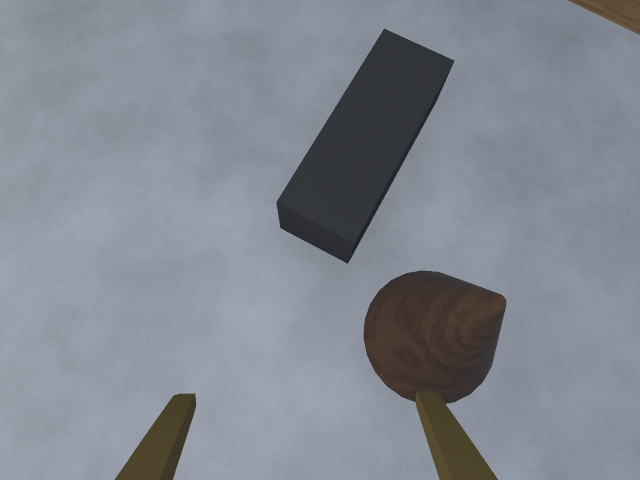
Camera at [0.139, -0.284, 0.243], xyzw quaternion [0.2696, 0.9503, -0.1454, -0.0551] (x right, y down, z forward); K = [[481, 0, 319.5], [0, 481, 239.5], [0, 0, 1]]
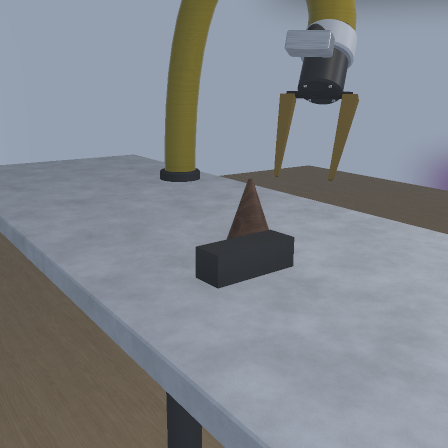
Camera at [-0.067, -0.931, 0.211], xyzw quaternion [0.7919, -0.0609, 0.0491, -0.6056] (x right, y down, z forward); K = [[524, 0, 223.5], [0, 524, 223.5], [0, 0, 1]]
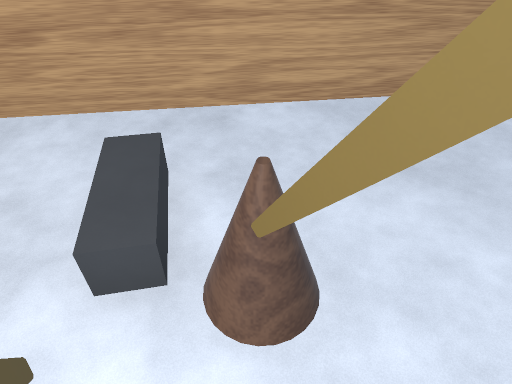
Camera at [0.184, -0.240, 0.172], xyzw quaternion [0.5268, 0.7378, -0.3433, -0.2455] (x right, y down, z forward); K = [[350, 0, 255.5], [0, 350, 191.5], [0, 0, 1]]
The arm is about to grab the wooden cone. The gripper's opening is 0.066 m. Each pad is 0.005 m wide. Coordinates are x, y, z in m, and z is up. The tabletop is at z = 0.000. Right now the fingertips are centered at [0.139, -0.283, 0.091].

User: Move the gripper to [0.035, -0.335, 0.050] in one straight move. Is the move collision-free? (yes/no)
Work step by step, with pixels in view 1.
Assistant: Path of the gripper's tip: [306, 398] to [445, 164]
Height above the table: 0.091 m to 0.050 m
After 0.034 m, a finger hits the wooden cone at [472, 311].
Answer: no

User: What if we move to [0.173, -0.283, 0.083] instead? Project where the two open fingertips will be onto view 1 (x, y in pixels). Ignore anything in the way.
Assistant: [99, 462] and [318, 459]

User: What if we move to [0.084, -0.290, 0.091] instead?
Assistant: [338, 283] and [540, 283]

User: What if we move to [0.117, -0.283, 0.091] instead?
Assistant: [259, 359] and [473, 357]

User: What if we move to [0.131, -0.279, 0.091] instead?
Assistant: [225, 397] and [445, 395]

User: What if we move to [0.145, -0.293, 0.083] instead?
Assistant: [170, 380] and [377, 378]

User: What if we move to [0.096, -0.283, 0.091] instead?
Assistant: [318, 322] and [525, 321]

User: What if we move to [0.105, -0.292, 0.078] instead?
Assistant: [281, 317] and [473, 316]
